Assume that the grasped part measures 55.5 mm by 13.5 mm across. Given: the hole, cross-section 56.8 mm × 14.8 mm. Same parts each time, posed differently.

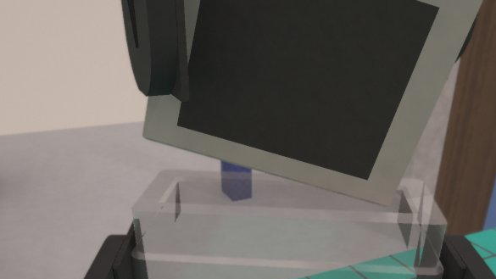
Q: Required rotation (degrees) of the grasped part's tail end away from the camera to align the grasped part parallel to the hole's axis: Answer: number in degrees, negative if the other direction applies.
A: +0.5
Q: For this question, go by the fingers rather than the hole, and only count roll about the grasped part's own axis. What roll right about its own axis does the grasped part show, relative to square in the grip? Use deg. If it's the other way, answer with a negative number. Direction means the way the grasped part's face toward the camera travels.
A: -28.2
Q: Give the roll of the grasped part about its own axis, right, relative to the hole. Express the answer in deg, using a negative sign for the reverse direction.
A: +1.3
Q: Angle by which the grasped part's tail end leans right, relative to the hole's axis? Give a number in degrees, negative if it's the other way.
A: +14.9
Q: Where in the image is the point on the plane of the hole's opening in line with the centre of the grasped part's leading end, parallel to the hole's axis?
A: x=268, y=195

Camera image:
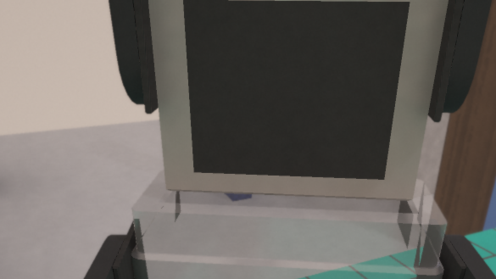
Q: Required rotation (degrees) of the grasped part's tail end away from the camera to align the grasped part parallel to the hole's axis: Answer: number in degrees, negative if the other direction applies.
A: 0.0
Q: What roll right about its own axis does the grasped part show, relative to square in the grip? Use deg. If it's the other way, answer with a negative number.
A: 0.0
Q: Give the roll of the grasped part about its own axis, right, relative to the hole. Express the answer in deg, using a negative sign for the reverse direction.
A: 0.0
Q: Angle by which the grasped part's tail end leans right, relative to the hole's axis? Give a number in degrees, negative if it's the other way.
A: 0.0
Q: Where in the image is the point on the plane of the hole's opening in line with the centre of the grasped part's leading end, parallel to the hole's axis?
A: x=287, y=193

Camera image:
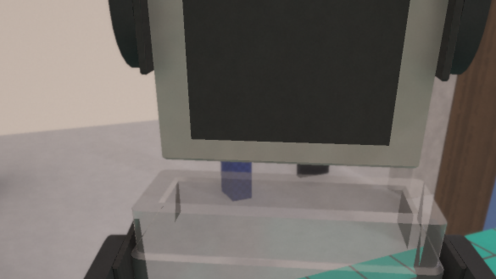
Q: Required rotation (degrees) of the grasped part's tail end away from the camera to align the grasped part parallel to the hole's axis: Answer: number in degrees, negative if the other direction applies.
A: 0.0
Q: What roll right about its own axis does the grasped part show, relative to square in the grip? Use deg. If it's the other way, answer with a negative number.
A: 0.0
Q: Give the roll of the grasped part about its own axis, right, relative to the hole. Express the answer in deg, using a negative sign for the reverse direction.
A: 0.0
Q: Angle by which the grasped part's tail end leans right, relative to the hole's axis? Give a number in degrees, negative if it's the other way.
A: 0.0
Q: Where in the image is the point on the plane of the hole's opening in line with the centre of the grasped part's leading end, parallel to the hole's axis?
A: x=287, y=193
